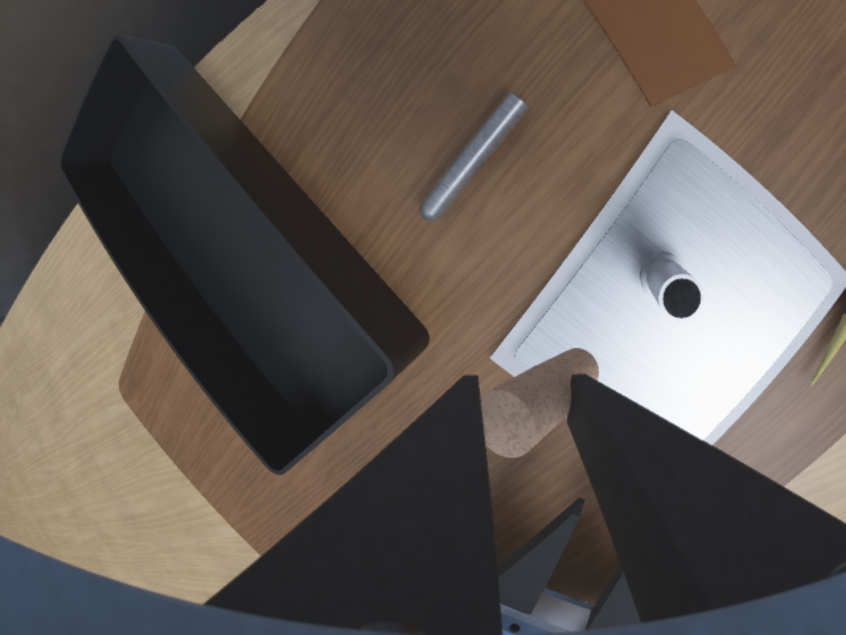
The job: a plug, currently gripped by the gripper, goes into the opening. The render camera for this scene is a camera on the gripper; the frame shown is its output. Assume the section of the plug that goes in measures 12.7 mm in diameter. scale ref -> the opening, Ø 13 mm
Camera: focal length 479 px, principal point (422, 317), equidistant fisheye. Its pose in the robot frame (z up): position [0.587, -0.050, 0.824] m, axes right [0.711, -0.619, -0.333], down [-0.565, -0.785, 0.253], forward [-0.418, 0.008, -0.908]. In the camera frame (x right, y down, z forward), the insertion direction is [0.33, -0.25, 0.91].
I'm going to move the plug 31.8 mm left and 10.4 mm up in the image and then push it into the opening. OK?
No. That move goes the wrong way. Tilt the plug's tail end 22° right, pivoting on its tip. Shift the plug 31.8 mm right and 10.4 mm up in the image. Then guide it straight in.
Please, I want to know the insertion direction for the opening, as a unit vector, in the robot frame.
[0.00, 0.00, -1.00]
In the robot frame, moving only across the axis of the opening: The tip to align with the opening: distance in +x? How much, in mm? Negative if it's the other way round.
+30.9
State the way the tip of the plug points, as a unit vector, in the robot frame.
[0.29, -0.24, -0.93]
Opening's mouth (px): (682, 298)
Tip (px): (578, 369)
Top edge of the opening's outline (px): (684, 278)
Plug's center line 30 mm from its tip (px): (513, 417)
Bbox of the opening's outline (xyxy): [662, 278, 701, 318]
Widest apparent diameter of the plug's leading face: 44 px
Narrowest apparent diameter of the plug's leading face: 38 px
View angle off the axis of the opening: 16°
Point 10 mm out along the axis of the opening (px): (688, 305)
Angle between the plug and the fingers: 37°
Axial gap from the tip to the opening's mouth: 43.6 mm
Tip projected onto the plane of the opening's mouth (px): (582, 321)
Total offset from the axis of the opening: 33.5 mm
